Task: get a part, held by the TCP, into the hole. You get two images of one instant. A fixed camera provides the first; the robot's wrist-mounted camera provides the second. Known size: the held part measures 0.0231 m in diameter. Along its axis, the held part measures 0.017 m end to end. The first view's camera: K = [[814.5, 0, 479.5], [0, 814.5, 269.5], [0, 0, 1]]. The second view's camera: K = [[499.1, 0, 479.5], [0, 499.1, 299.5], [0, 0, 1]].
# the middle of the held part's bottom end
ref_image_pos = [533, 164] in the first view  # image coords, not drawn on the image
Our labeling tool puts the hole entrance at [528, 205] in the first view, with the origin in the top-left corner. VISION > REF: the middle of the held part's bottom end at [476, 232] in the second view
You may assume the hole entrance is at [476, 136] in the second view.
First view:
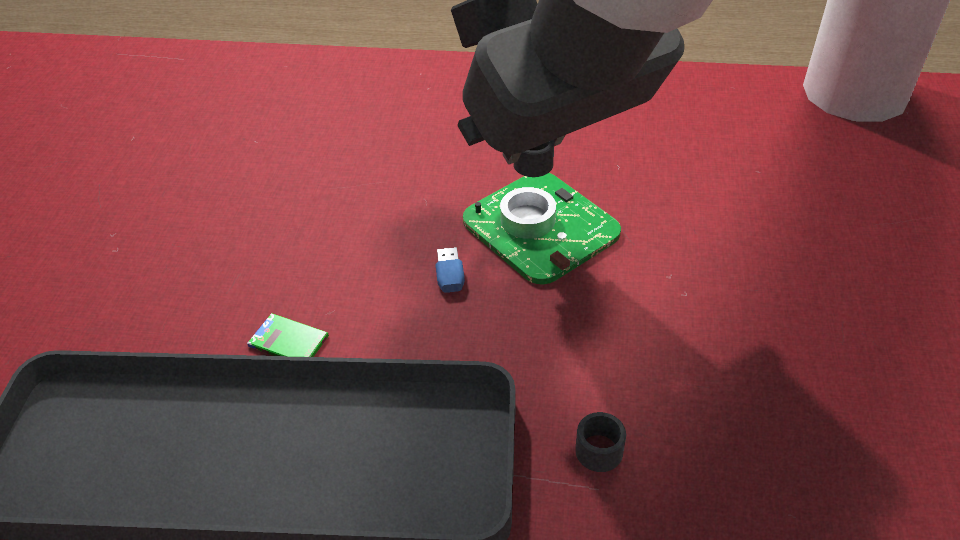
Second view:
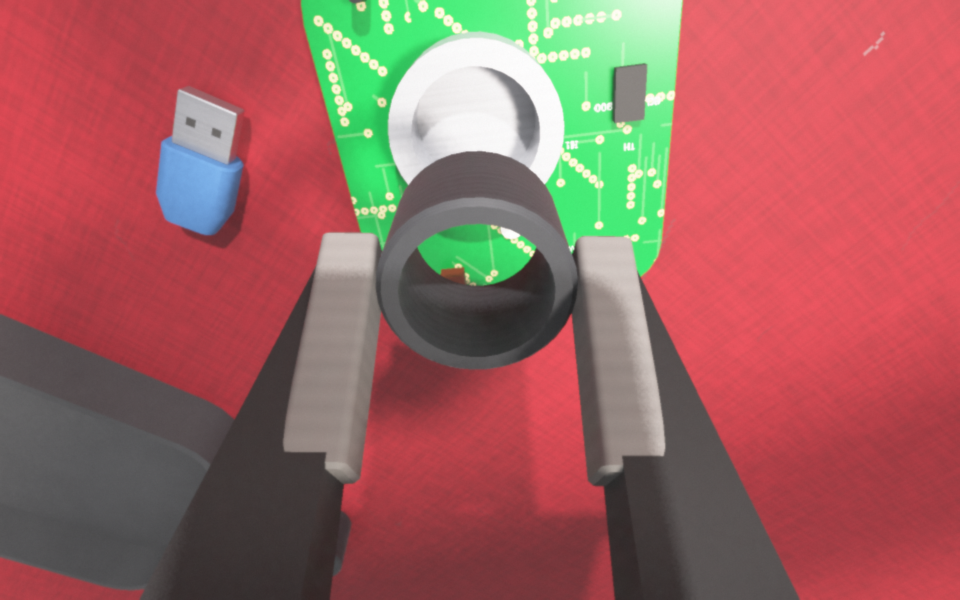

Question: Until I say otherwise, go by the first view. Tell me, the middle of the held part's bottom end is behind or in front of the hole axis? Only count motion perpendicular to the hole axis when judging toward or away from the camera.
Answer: In front
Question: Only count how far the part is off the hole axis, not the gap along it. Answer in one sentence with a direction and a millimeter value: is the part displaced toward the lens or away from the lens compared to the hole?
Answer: It is displaced 3.2 mm toward the lens.
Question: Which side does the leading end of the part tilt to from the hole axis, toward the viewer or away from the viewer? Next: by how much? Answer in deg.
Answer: 0 deg
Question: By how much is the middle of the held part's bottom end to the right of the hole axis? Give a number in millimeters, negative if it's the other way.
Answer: 2.7
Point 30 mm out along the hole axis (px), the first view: [528, 166]
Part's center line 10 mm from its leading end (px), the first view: [533, 150]
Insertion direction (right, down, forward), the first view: [0.03, 0.70, 0.72]
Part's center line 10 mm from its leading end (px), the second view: [476, 266]
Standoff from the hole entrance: 34.1 mm
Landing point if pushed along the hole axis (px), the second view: [478, 157]
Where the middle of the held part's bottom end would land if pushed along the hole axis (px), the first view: [532, 208]
